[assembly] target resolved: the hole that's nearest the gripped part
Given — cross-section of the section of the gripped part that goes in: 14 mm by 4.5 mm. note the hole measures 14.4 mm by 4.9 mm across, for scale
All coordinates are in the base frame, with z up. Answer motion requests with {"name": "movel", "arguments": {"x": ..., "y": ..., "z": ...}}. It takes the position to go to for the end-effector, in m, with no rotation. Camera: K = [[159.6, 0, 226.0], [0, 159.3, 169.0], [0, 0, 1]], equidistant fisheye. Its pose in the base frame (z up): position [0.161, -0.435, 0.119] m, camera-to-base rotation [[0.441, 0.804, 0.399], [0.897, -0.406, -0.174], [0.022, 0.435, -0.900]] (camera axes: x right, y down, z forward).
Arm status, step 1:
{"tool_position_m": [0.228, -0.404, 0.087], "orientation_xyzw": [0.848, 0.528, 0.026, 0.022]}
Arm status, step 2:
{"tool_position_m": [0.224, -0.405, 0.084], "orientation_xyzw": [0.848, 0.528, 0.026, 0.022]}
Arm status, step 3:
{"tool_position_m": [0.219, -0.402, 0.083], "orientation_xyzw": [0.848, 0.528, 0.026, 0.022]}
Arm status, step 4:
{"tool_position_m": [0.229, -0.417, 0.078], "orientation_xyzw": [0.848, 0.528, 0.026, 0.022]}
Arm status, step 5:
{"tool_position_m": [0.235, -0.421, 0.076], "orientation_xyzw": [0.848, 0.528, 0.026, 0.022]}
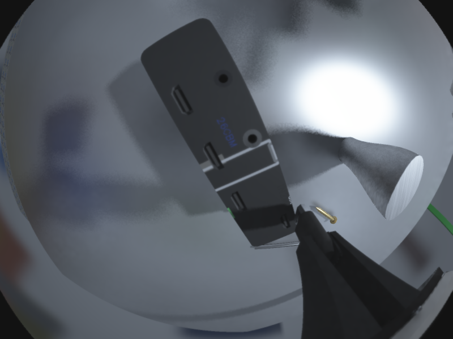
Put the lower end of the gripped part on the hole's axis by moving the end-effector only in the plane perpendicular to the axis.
{"name": "movel", "arguments": {"x": 0.239, "y": -0.430, "z": 0.076}}

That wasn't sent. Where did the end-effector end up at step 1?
[0.228, -0.404, 0.087]
